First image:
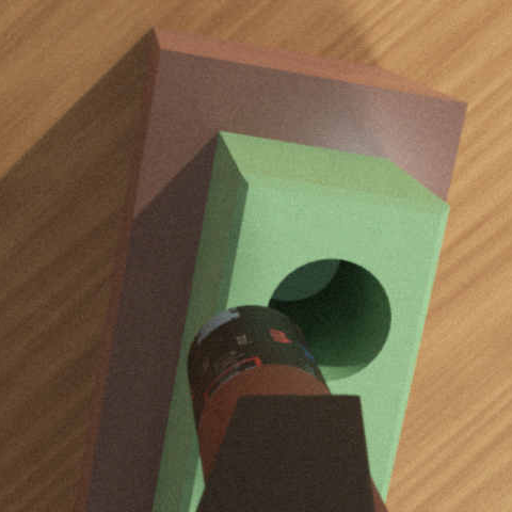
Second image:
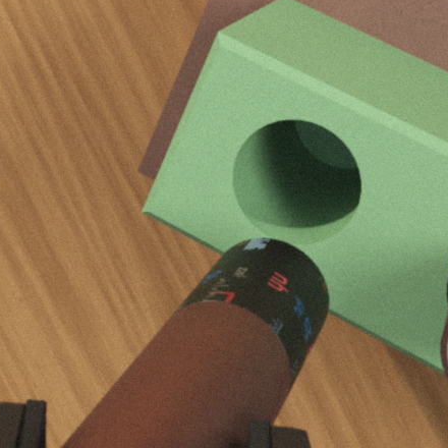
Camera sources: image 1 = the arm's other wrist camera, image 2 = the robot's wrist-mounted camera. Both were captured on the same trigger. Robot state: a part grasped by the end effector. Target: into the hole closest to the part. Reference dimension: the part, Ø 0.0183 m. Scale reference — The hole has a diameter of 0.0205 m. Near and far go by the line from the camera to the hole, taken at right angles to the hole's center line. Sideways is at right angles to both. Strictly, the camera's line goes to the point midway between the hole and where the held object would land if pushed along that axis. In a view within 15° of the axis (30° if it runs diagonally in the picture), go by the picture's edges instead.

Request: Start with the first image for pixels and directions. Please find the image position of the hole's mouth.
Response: (328, 320)
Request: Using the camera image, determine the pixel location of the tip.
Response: (248, 363)
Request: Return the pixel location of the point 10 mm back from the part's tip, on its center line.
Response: (256, 388)
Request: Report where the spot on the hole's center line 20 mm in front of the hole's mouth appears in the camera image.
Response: (352, 364)
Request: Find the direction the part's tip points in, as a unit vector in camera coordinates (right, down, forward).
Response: [-0.14, -0.21, 0.97]
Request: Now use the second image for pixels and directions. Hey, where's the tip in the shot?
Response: (269, 294)
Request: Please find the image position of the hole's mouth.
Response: (295, 182)
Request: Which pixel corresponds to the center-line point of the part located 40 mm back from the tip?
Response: (185, 421)
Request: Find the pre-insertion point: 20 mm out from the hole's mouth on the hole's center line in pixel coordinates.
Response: (263, 223)
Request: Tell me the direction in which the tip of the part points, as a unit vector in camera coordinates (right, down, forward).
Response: [0.38, -0.26, 0.89]
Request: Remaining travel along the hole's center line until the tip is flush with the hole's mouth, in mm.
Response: 11.9 mm
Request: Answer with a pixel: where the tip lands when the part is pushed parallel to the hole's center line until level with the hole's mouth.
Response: (287, 266)
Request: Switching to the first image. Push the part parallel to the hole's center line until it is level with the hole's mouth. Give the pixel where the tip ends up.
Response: (241, 337)
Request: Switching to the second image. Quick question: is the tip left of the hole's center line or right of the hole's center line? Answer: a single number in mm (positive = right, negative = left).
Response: -0.6
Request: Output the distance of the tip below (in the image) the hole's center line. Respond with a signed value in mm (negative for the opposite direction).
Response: 14.2
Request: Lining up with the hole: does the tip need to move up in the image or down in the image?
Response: up
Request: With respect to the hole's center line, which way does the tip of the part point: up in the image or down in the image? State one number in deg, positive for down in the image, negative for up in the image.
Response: 0
